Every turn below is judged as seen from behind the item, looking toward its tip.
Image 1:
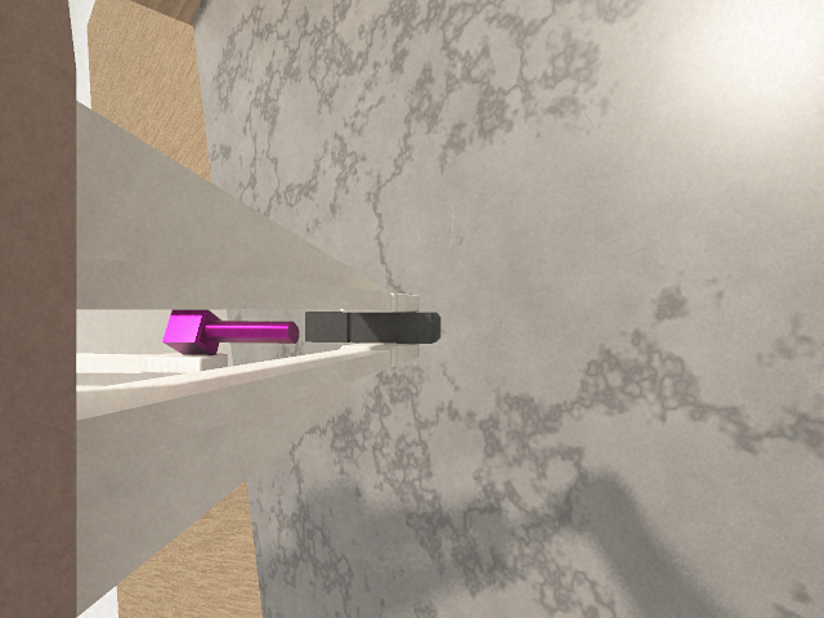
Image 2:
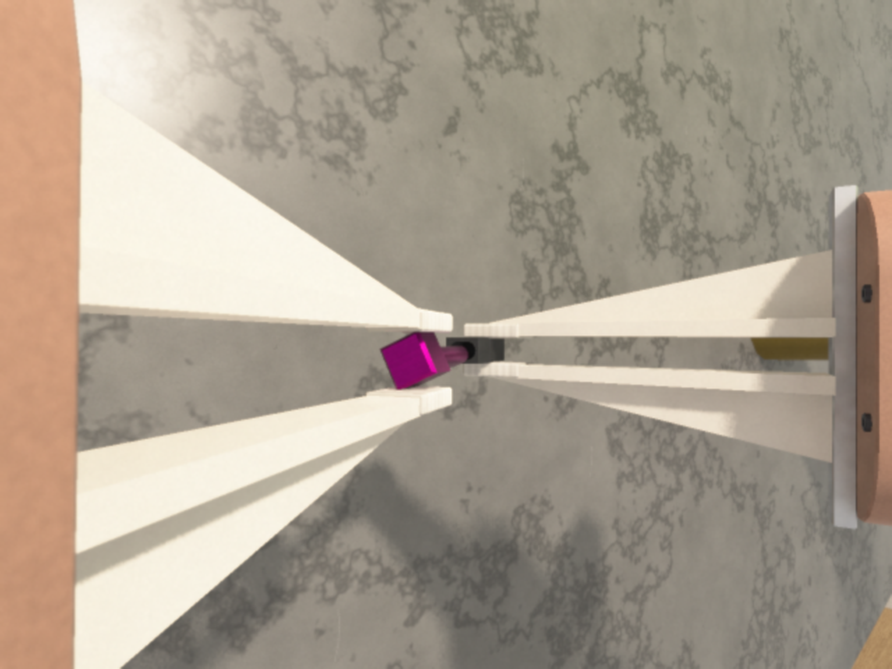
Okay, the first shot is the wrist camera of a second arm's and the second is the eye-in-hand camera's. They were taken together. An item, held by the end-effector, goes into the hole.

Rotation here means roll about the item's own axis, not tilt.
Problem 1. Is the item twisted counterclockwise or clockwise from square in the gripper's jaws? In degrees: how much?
Counterclockwise, 25 degrees
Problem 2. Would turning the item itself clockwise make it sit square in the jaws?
Yes
